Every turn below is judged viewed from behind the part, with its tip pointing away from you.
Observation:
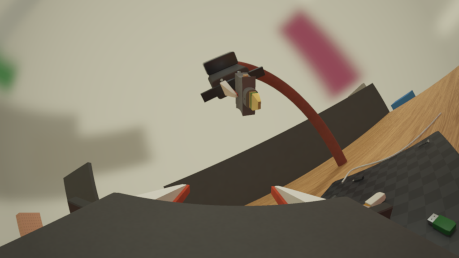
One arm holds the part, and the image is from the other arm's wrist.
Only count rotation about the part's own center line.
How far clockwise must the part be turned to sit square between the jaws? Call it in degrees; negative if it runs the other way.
20
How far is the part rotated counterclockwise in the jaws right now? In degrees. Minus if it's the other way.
20
